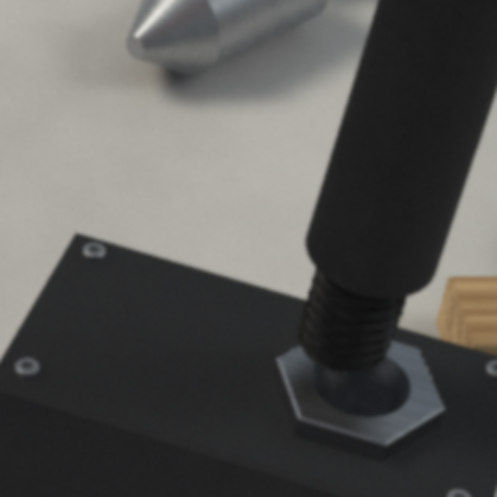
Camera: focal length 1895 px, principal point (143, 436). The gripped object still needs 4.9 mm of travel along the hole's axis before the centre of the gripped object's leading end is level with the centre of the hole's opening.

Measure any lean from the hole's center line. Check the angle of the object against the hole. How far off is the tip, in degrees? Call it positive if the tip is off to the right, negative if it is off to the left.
-3°
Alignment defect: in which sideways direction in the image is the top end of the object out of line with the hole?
Right
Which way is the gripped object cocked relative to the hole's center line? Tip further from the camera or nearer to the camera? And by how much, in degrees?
further, 1°
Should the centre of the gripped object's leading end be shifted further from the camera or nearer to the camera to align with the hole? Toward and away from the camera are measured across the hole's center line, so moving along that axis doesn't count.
nearer
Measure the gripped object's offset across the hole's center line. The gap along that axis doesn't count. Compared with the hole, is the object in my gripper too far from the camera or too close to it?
It's too far from the camera.
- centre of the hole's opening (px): (360, 381)
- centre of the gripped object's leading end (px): (341, 343)
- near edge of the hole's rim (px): (352, 415)
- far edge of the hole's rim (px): (368, 349)
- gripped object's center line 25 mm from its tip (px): (378, 231)
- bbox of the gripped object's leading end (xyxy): [300, 314, 383, 374]
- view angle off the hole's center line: 48°
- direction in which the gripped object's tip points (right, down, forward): [-0.15, 0.68, 0.72]
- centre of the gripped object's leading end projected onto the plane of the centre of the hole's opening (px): (336, 365)
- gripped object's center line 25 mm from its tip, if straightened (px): (369, 227)
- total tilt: 3°
